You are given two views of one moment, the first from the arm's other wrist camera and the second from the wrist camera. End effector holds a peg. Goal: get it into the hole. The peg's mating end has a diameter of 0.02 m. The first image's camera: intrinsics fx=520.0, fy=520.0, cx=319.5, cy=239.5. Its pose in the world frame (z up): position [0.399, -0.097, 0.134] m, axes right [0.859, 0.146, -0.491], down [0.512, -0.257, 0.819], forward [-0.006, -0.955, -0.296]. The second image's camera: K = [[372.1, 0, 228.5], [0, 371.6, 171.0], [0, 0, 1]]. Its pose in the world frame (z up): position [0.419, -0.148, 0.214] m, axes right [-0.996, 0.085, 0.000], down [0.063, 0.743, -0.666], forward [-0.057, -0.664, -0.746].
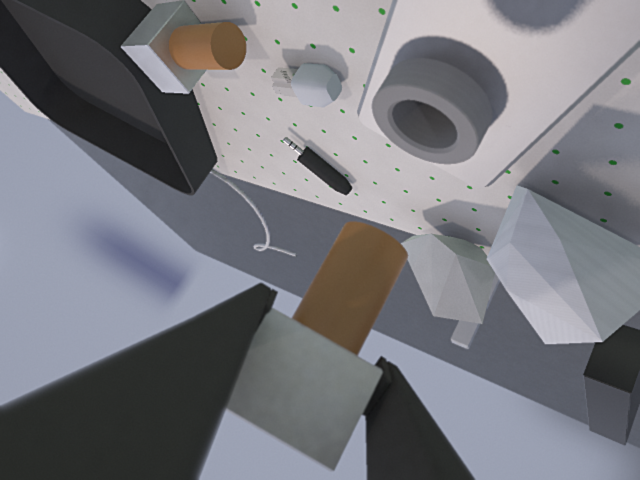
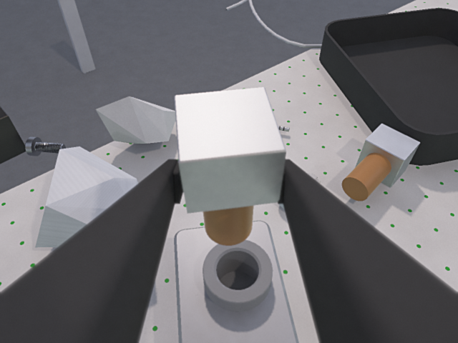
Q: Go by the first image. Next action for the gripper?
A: Move the peg 4 mm left and 1 mm closer to the camera. Then slide it straight in.
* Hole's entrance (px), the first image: x=422, y=127
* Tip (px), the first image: x=375, y=242
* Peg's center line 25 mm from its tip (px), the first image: x=333, y=319
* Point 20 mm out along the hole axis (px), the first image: x=392, y=180
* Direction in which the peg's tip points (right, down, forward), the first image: [0.48, -0.82, 0.31]
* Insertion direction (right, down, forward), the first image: [0.49, -0.82, 0.30]
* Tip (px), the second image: x=228, y=224
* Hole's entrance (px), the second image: x=237, y=268
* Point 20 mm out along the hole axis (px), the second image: x=238, y=247
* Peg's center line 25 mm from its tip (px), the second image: x=227, y=187
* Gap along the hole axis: 39 mm
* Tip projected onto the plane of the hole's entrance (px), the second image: x=228, y=268
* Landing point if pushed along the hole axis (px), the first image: x=434, y=135
